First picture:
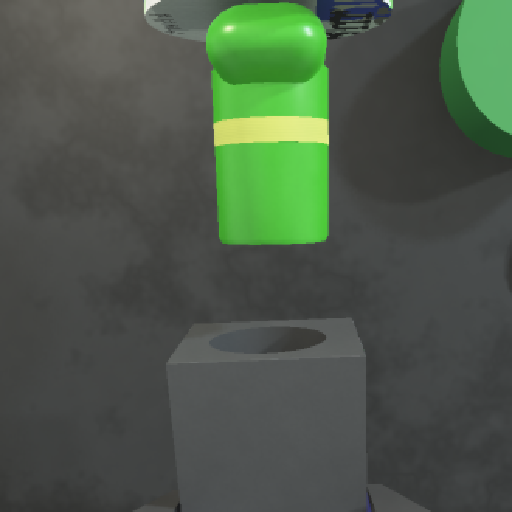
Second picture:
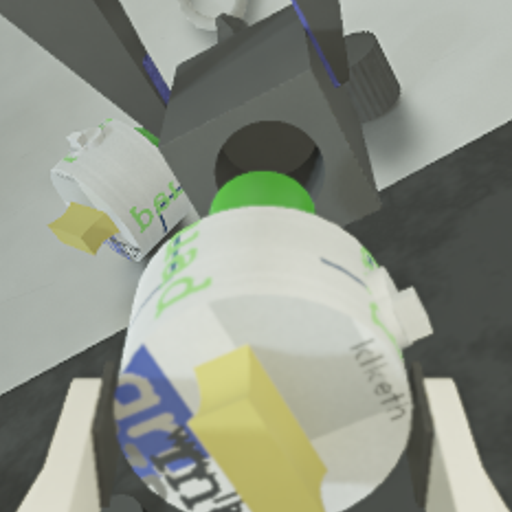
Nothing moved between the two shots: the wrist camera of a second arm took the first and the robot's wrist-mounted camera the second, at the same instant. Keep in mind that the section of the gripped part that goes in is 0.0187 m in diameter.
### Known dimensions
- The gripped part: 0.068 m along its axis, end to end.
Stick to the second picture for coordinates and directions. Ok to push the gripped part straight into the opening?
Not yet. Swing the gripped part's rear end 2 degrees towards the camera, pivoting on its tip. Shift the gripped part 1 mm right and 1 mm towards the camera. Then push it straight in.
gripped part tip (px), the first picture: [273, 241]
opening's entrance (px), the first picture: [267, 339]
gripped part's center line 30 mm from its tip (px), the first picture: [269, 47]
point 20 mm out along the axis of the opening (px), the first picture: [261, 223]
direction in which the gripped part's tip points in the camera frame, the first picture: [0.02, 0.95, 0.30]
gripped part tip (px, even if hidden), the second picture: [262, 217]
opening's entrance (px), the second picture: [269, 173]
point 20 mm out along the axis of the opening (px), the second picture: [271, 217]
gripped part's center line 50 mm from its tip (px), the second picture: [262, 387]
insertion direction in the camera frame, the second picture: [-0.01, -0.51, 0.86]
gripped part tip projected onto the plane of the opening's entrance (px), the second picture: [262, 180]
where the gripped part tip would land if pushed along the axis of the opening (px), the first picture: [278, 338]
